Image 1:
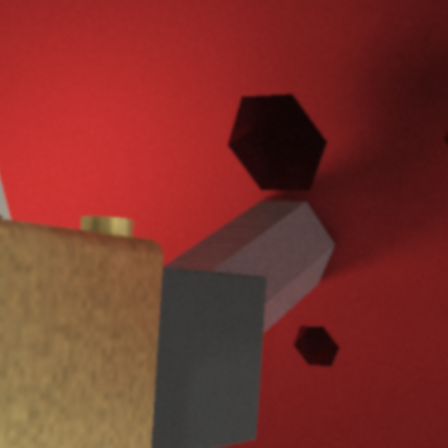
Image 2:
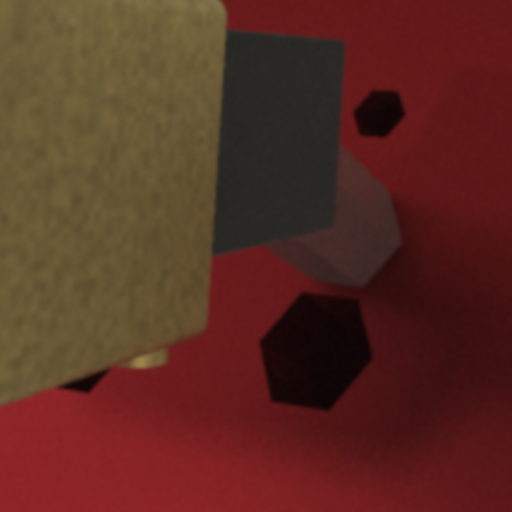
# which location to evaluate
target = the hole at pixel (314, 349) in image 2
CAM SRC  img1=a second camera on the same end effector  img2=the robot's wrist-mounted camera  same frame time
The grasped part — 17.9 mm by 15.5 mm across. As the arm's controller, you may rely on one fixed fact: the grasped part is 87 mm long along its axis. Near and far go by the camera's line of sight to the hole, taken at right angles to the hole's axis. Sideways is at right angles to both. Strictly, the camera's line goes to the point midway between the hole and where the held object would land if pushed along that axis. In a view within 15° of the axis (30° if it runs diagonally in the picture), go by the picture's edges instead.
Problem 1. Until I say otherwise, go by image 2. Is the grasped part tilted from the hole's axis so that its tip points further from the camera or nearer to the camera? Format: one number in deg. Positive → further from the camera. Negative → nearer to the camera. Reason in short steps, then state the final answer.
Tip at x=350, y=234
10 mm back along its center line: x=323, y=212
If it were straight, that would be at x=323, y=210
The difference has a component of 1.5 px nearer to the camera
At about 5.6 px/mm, that's 1.5 / 5.6 = 0.3 mm
Its rear end leans asin(0.3 / 10) = 2° that way, so its tip points further from the camera
Answer: 2
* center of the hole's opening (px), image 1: x=276, y=143
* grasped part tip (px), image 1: x=289, y=242
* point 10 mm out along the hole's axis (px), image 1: x=248, y=163
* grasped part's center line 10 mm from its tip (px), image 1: x=262, y=263
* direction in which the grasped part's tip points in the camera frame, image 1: [0.39, -0.41, 0.82]
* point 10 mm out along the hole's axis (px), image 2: x=285, y=329
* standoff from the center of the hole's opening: 0.5 mm
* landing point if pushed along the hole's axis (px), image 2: x=351, y=236
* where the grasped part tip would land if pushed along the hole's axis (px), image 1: x=290, y=241
